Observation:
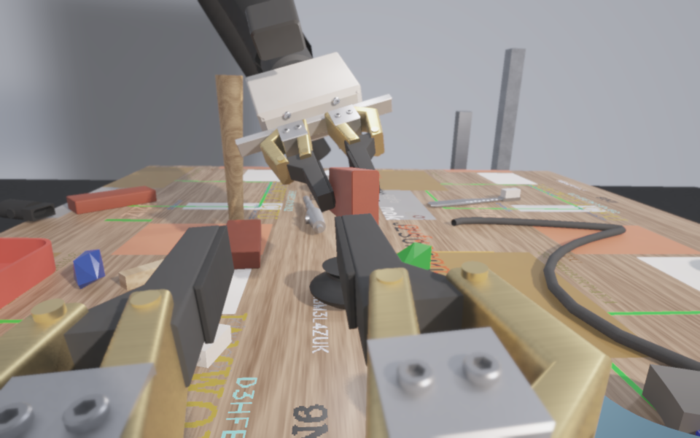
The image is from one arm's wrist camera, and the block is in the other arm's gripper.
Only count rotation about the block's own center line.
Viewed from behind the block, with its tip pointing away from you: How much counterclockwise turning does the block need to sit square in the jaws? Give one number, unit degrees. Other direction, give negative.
-17
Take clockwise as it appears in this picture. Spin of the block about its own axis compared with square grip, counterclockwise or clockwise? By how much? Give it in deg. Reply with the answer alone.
17 deg clockwise
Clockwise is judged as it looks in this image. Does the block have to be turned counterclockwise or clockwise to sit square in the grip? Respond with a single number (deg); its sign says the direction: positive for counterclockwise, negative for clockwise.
+17
